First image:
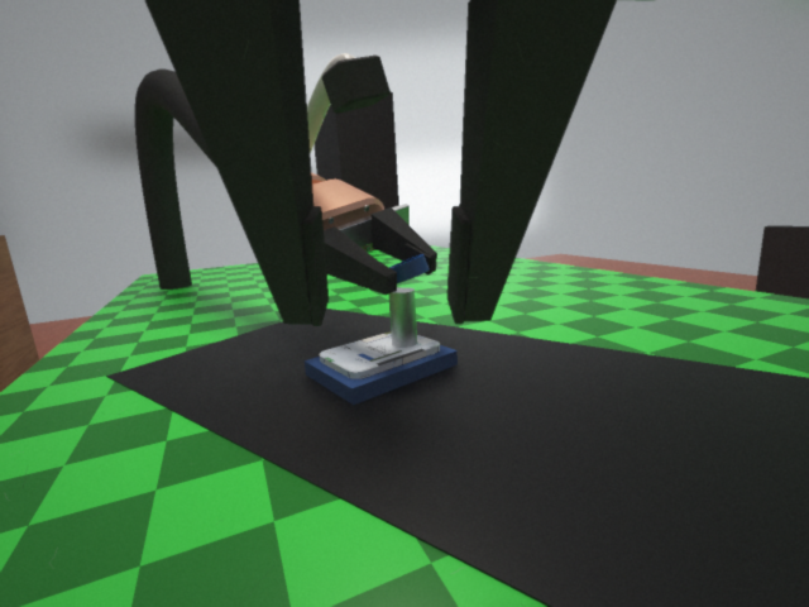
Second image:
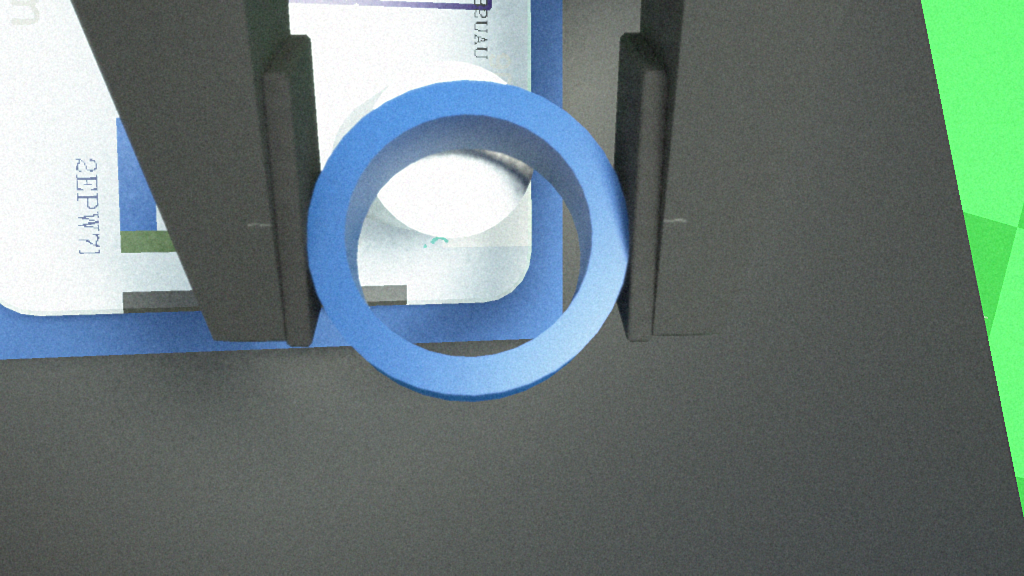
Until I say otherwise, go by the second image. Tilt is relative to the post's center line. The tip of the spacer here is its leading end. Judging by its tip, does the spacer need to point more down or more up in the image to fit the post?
up
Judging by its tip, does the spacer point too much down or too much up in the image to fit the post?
down
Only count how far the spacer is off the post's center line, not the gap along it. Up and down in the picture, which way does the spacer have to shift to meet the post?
Up
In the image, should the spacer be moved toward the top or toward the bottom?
Top
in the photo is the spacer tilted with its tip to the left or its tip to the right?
right
